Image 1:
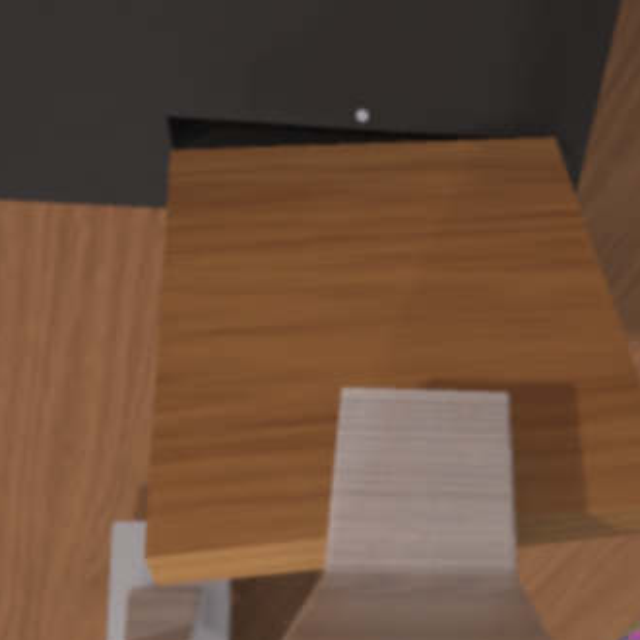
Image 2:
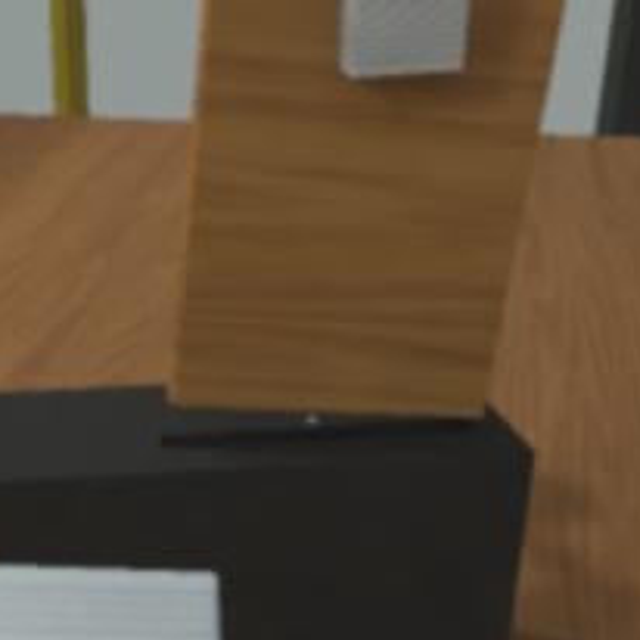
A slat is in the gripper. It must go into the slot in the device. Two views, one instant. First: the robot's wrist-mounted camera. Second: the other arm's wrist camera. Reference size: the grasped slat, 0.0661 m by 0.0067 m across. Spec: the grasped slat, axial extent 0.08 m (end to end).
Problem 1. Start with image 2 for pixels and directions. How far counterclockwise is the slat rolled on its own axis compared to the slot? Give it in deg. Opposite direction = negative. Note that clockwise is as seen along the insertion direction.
2
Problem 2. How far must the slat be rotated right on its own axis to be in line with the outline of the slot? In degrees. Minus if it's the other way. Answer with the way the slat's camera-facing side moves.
-2
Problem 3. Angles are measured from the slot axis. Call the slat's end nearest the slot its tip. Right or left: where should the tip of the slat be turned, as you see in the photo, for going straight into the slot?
right
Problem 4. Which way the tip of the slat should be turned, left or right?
It should be turned to the right.
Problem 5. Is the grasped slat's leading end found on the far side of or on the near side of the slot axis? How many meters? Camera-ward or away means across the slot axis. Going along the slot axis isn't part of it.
far side, 0.0014 m
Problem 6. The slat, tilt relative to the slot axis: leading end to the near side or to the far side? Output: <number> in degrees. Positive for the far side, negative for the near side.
-3
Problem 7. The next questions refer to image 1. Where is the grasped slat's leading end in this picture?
(370, 160)
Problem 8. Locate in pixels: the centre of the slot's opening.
(362, 146)
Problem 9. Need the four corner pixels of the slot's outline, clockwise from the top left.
(166, 116), (546, 141), (540, 174), (173, 151)
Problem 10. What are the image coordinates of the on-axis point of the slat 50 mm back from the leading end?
(400, 368)
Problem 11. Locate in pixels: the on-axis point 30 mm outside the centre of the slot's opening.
(359, 262)
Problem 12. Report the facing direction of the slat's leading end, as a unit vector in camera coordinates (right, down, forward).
[-0.17, -0.80, 0.58]
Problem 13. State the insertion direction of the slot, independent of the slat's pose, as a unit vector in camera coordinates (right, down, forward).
[-0.07, -0.82, 0.57]
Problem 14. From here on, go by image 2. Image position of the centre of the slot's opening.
(319, 433)
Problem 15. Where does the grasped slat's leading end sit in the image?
(326, 407)
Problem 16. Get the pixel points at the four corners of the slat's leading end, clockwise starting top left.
(166, 396), (470, 408), (482, 418), (172, 406)
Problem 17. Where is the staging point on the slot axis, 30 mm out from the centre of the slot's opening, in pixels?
(327, 286)
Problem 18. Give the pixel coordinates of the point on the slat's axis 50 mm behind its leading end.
(364, 148)
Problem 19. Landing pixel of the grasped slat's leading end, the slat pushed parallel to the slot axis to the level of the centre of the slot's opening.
(325, 430)
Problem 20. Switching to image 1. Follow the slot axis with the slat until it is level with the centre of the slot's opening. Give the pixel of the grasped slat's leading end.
(370, 142)
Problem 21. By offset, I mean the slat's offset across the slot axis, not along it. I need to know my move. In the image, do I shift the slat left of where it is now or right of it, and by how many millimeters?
Left of it, 1.5 mm
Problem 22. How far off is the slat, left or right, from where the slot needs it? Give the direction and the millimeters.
1.5 mm right
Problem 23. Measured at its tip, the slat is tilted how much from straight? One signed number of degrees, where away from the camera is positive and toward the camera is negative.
+2°
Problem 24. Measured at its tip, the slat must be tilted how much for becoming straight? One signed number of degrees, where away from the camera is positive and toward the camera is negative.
-2°
